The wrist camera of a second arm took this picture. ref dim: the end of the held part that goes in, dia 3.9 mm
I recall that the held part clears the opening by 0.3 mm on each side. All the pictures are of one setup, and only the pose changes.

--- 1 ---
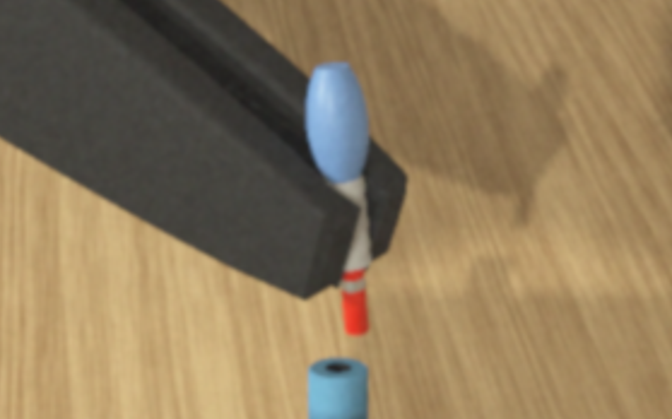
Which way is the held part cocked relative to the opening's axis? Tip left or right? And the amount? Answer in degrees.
5° right
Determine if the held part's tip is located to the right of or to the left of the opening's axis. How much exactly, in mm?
3 mm right
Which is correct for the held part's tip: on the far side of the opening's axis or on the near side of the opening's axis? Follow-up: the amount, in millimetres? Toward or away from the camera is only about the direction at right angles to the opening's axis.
2 mm to the near side
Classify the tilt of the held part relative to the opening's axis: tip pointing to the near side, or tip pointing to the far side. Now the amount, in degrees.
9° to the far side
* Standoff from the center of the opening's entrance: 7 mm

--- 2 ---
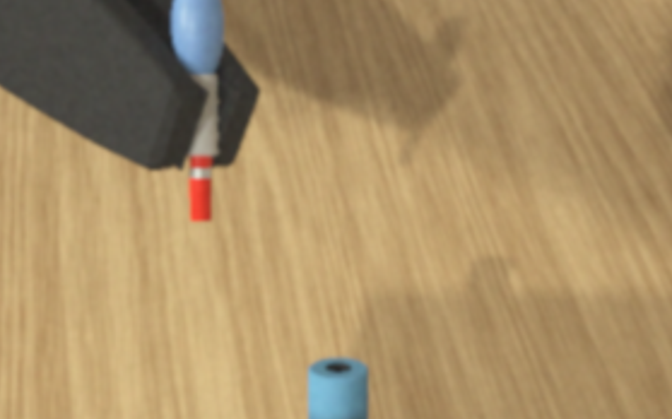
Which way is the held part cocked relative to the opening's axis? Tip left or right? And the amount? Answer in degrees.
1° left
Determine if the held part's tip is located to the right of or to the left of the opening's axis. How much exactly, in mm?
22 mm left
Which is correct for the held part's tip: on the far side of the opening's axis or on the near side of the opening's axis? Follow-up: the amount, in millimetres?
22 mm to the far side
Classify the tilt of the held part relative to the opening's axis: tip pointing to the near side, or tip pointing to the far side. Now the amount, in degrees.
2° to the near side
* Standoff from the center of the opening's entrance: 20 mm

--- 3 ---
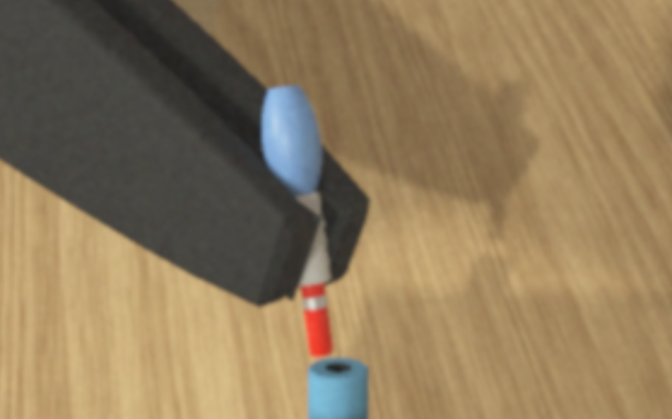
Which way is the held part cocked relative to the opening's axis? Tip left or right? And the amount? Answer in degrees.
8° right
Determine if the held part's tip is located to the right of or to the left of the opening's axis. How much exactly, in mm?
3 mm left
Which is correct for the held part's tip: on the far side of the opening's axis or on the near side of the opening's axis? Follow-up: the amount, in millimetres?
3 mm to the near side
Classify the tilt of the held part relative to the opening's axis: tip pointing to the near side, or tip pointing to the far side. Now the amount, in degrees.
6° to the near side
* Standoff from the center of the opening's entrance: 4 mm

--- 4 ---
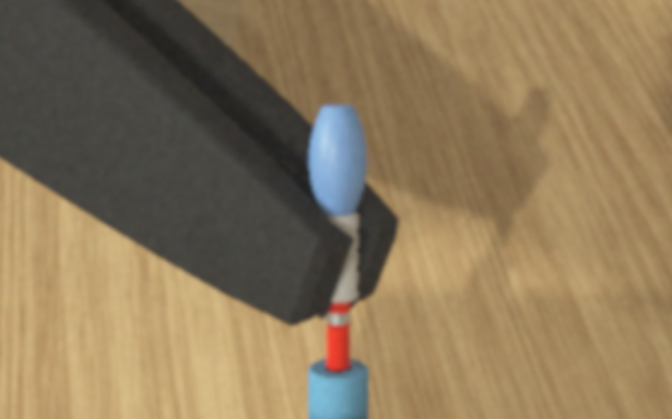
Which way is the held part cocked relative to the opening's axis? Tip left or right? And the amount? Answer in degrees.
0°
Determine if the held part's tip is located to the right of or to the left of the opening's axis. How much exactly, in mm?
0 mm
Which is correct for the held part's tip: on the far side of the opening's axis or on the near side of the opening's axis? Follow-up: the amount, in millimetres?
0 mm
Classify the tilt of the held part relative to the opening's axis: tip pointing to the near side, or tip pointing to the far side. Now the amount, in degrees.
0°
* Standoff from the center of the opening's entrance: 0 mm
